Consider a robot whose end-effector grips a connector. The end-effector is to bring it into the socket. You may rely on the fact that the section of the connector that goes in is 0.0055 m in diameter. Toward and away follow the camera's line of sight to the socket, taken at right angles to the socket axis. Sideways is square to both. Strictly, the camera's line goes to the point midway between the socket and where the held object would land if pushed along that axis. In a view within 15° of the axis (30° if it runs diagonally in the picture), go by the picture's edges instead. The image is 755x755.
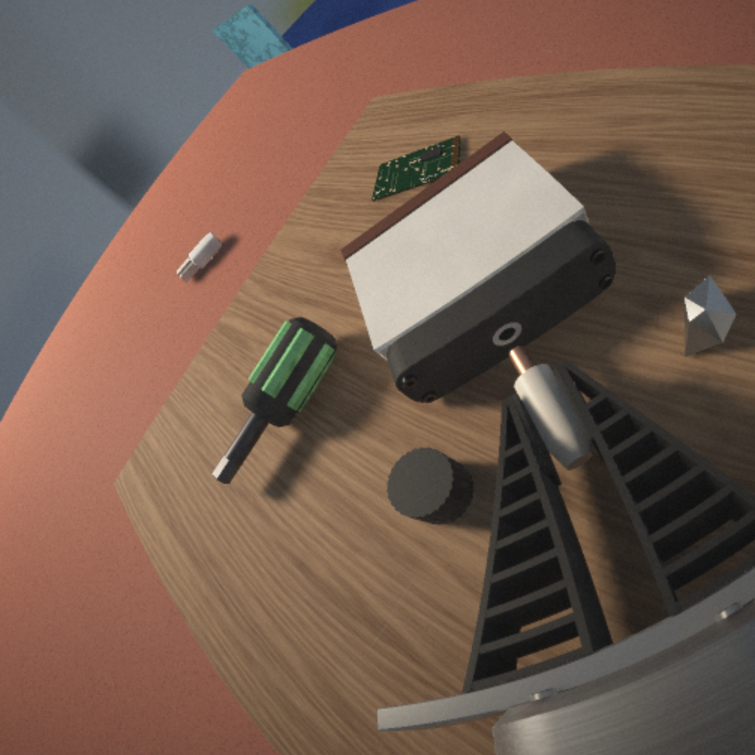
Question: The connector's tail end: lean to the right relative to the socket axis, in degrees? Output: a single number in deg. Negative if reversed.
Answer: 2
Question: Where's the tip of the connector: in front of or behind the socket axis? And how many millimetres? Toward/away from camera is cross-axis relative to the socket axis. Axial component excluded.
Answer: in front, 1.1 mm
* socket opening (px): (507, 334)
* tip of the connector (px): (516, 350)
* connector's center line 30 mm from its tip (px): (562, 431)
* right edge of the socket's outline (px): (515, 329)
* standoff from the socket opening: 7.4 mm
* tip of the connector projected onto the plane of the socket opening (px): (506, 332)
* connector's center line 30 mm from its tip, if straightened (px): (560, 432)
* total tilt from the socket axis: 2 degrees
